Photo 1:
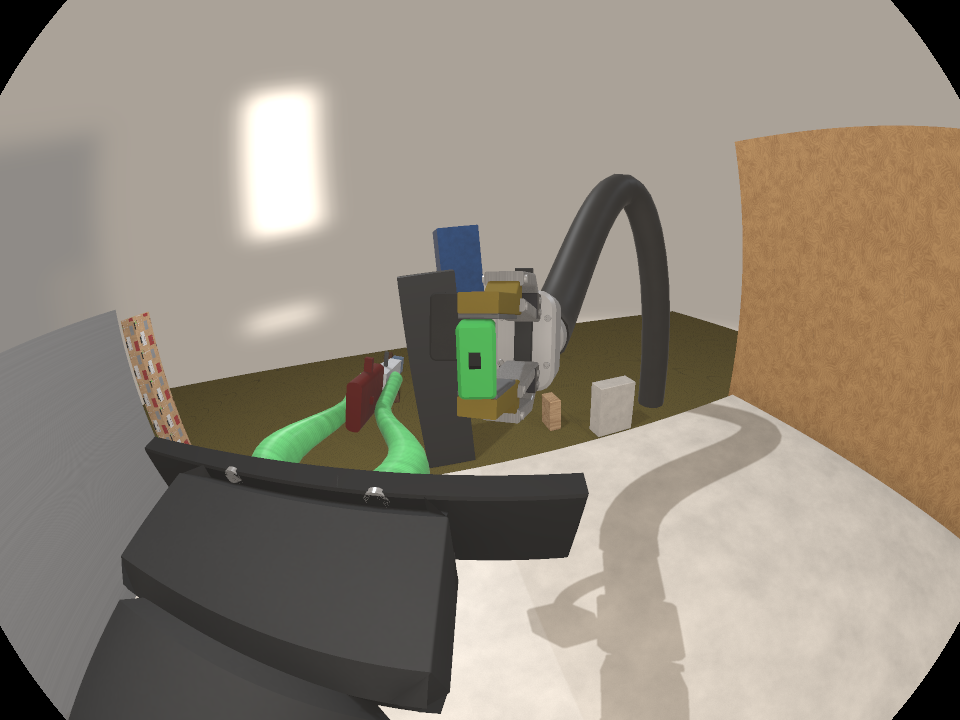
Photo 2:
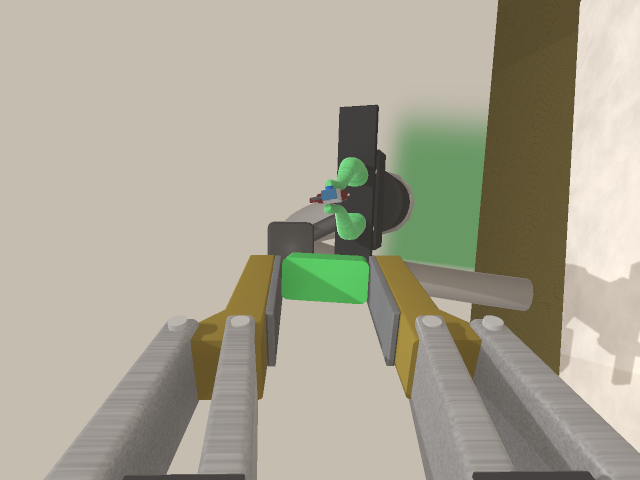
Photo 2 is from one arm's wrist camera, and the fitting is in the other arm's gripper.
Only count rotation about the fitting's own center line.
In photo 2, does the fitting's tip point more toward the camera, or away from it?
Toward
